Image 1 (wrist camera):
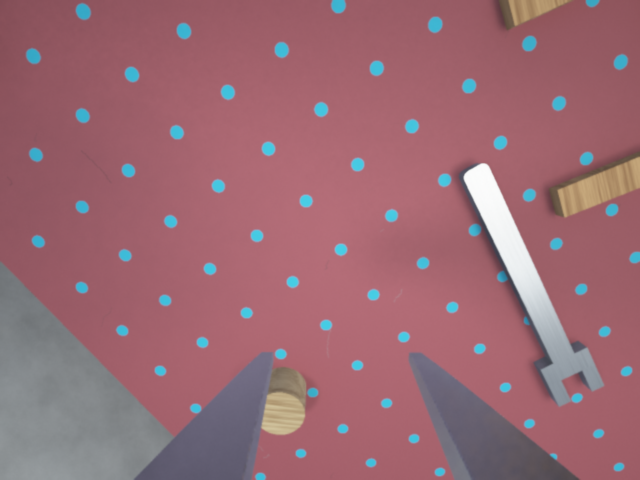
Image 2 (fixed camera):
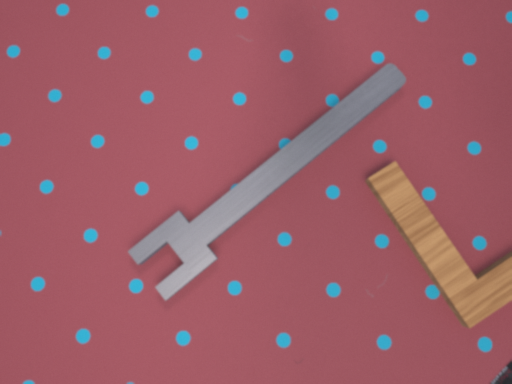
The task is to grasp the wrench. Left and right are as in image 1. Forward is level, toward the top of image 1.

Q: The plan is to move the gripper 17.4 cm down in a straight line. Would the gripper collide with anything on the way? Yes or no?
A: Yes
